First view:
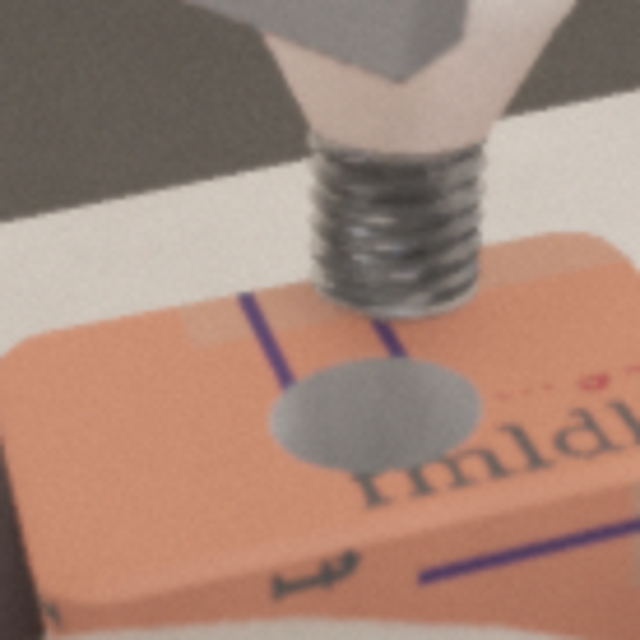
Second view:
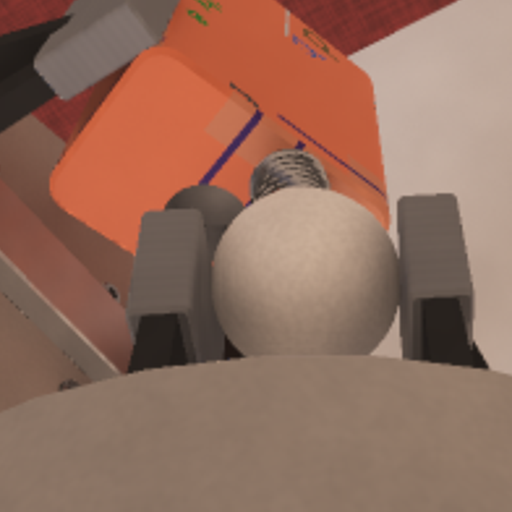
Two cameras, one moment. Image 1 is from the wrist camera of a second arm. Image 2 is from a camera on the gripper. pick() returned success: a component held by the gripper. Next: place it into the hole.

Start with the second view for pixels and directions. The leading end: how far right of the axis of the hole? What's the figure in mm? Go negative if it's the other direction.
11.5

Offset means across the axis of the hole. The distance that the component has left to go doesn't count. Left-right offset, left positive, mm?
-11.5 mm

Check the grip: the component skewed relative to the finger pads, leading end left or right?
Left

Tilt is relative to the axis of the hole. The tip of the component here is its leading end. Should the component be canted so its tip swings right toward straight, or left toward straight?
Right

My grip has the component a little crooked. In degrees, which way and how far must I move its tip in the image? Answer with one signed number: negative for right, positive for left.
-6°

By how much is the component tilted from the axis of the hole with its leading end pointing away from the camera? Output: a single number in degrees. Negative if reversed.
-2

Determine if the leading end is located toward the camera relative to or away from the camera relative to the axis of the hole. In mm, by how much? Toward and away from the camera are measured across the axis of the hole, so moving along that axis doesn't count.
Toward, 9.1 mm

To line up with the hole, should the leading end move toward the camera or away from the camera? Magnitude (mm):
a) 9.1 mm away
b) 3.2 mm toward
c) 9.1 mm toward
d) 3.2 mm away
a
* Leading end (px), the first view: (394, 286)
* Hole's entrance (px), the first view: (376, 412)
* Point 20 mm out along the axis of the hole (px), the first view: (348, 111)
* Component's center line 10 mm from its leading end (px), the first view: (399, 148)
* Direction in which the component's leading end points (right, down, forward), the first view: [-0.06, 0.84, 0.53]
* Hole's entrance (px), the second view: (206, 224)
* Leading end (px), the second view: (288, 182)
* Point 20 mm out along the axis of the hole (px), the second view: (193, 293)
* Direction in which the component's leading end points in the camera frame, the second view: [-0.14, -0.58, 0.80]
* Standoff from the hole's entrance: 0.8 mm
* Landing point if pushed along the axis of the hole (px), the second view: (288, 180)
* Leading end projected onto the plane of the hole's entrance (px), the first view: (394, 297)

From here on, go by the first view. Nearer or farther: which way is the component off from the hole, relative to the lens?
Farther

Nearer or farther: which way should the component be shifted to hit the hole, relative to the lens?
Nearer
